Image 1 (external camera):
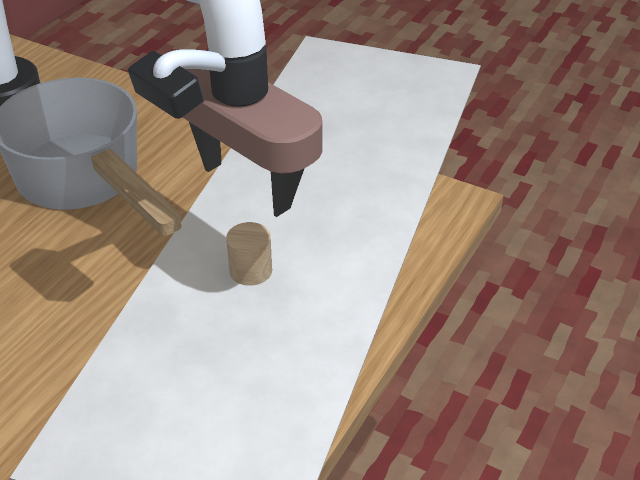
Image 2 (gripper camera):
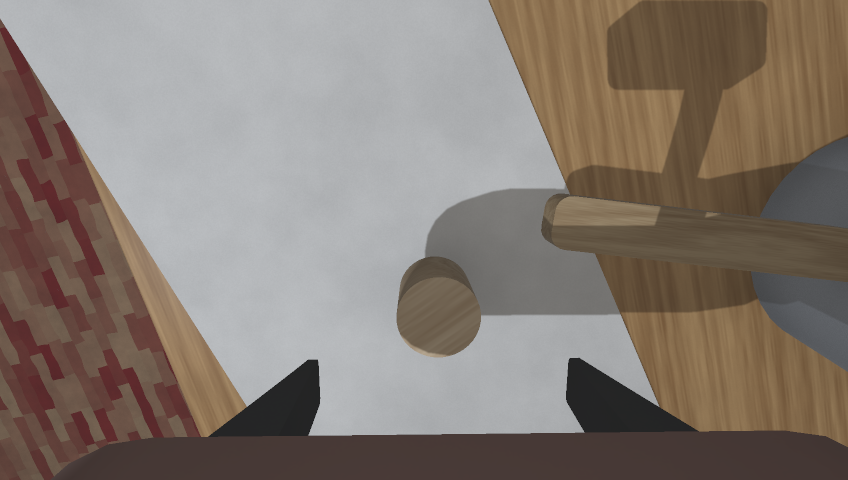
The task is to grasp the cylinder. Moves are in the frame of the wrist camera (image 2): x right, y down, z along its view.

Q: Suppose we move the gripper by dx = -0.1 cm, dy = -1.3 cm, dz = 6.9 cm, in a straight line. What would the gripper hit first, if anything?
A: Nothing

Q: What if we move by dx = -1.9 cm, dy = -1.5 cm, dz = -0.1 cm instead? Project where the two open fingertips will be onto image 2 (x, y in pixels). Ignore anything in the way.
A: (263, 338) and (514, 337)

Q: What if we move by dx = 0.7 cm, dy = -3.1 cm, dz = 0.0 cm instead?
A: (339, 289) and (586, 288)

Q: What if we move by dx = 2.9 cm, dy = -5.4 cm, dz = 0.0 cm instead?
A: (402, 222) and (649, 222)

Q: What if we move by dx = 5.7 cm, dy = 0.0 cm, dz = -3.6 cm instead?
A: (505, 427) and (830, 424)
